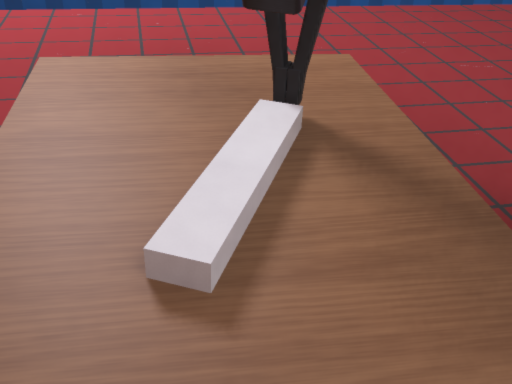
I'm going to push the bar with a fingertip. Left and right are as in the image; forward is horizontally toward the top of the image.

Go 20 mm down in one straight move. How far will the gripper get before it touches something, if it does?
About 11 mm
